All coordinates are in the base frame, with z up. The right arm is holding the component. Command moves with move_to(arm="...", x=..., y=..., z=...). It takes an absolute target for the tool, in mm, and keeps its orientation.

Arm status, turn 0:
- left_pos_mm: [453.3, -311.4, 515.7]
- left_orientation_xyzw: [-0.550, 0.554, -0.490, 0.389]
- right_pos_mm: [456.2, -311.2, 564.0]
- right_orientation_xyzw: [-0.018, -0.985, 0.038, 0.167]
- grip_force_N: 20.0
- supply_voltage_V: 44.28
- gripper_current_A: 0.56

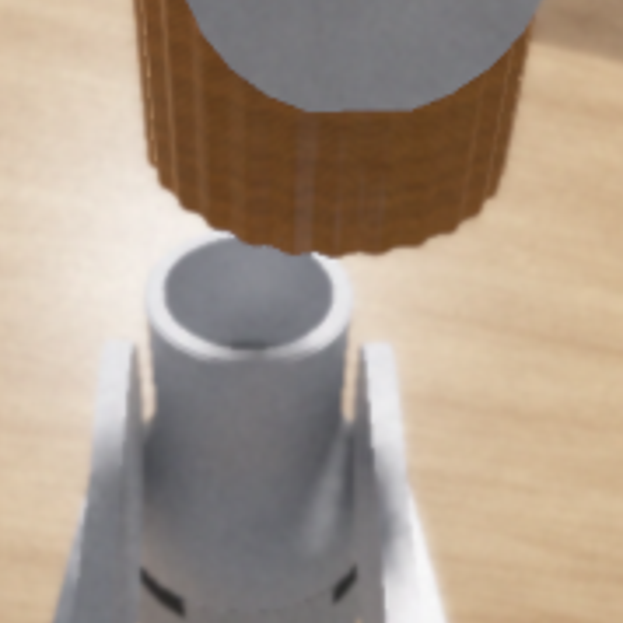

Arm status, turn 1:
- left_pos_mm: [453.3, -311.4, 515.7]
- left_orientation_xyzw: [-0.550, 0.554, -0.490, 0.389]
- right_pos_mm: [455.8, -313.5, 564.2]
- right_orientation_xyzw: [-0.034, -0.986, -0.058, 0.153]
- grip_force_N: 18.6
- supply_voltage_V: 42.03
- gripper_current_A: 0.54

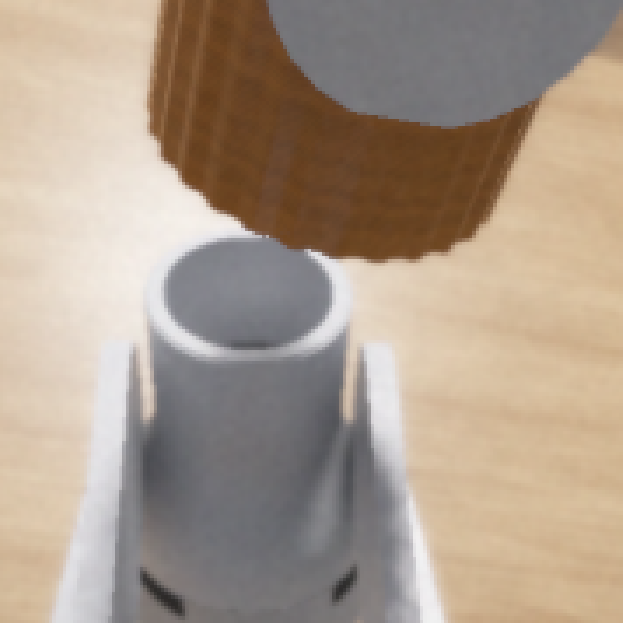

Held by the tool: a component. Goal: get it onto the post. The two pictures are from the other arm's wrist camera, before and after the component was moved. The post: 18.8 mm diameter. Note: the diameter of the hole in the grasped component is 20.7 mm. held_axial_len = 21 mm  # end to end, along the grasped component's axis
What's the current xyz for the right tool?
[455.8, -313.5, 564.2]
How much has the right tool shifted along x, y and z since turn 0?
[-0.4, -2.3, 0.2]
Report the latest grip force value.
18.6 N
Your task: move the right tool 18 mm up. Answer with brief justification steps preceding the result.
Now at [455.8, -313.5, 564.2]
Move by [0.0, 0.0, 18.0]
x: 455.8 + 0.0 = 455.8
y: -313.5 + 0.0 = -313.5
z: 564.2 + 18.0 = 582.2
=> move_to(arm="right", x=455.8, y=-313.5, z=582.2)
